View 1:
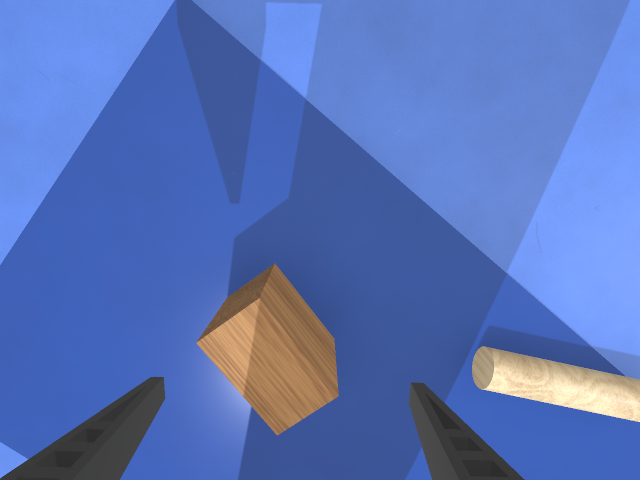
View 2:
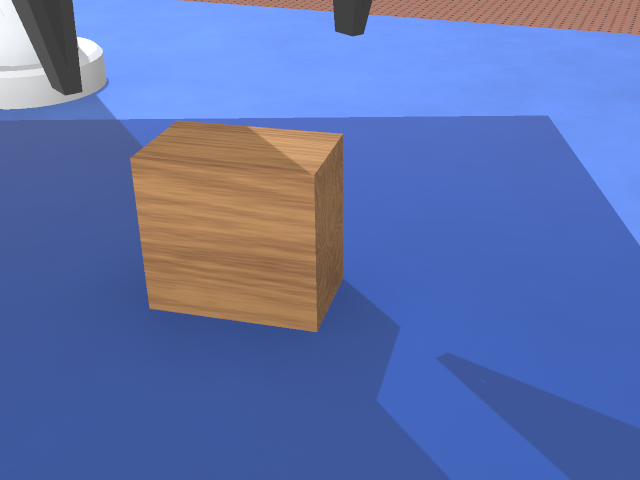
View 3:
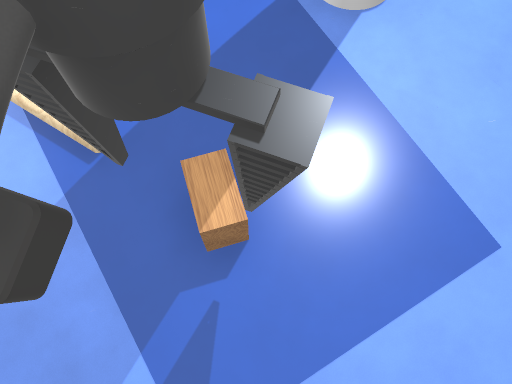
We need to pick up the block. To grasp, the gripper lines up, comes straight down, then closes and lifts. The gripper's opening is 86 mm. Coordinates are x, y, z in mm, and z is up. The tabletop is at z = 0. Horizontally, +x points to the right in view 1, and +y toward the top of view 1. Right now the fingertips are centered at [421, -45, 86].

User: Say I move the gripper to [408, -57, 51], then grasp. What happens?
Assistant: It's held firmly, and lifts cleanly.

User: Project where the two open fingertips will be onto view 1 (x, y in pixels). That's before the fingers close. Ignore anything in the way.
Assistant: [171, 362] and [361, 366]
